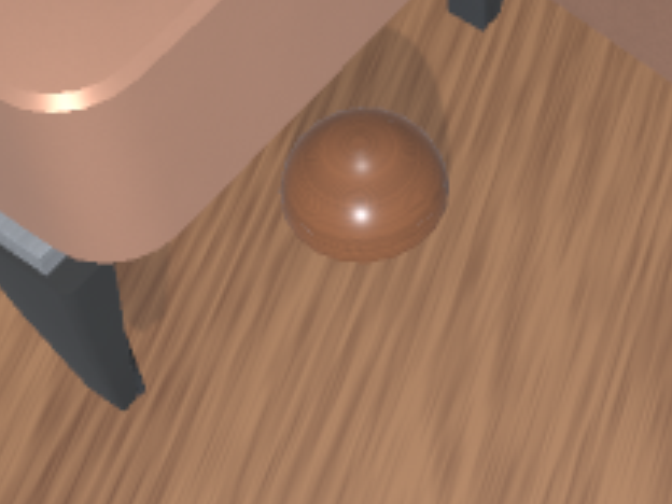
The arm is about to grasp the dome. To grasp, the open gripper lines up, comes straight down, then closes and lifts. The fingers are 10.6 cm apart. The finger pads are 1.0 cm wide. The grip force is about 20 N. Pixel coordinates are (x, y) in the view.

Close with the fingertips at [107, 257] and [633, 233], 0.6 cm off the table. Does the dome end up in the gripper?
No.
